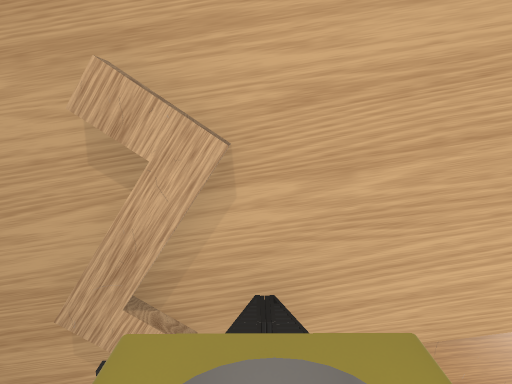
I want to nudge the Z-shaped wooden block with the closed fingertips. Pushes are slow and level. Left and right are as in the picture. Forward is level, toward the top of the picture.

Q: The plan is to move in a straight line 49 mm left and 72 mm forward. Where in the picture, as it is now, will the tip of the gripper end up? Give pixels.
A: [157, 164]

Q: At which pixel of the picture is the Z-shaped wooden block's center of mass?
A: [140, 235]

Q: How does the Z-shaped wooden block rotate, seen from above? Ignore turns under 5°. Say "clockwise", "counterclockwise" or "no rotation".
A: counterclockwise

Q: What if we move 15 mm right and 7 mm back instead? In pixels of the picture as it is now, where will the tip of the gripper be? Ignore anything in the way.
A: [294, 318]

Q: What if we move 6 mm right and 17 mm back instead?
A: [276, 335]

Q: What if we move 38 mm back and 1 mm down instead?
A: [264, 367]
